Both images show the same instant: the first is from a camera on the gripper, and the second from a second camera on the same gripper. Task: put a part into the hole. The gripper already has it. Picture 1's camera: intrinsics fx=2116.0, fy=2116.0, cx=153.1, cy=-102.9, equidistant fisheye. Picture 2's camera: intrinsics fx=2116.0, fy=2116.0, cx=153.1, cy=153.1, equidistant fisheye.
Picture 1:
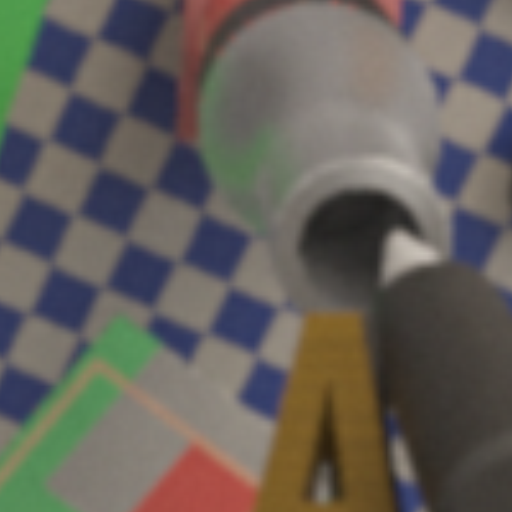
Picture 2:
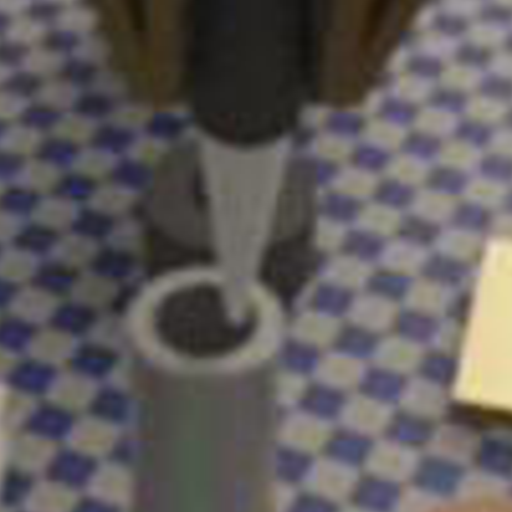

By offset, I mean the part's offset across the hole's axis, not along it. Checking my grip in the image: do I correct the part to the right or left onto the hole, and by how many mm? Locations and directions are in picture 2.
Left, 3.2 mm
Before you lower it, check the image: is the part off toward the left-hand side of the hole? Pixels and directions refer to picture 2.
No
